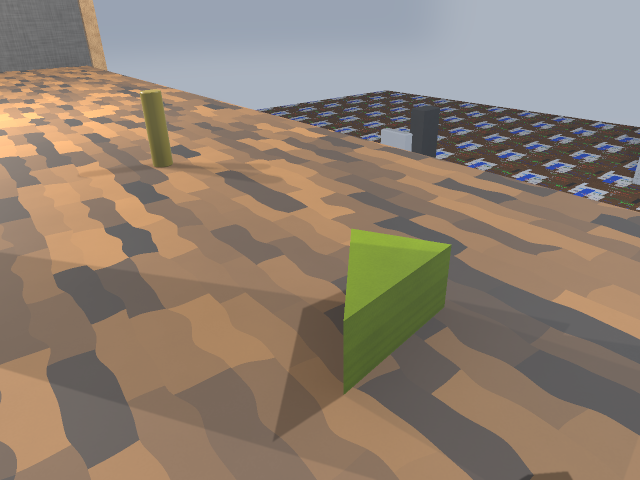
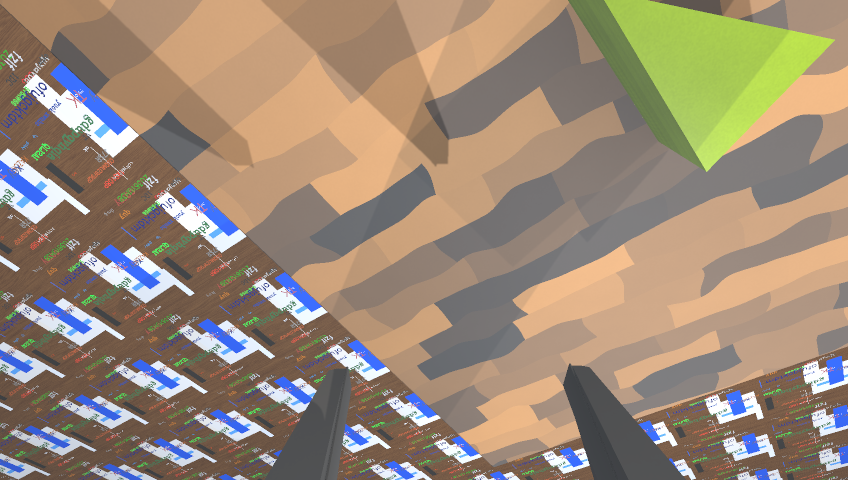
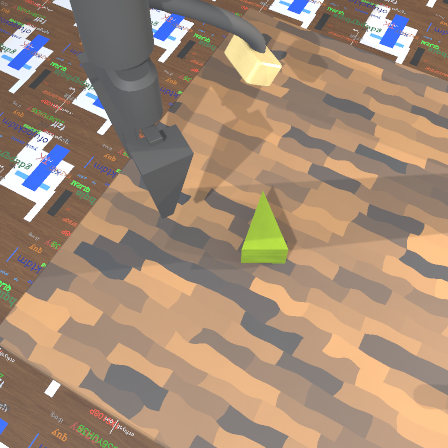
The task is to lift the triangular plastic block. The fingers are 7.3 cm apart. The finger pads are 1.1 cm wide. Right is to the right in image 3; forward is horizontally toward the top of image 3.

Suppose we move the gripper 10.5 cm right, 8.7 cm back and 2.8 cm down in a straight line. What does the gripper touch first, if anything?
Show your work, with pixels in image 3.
Path of the gripper's tip: [150, 184] to [257, 276]
Height above the table: 7.3 cm to 4.5 cm
Nothing is in the way.
Answer: Nothing
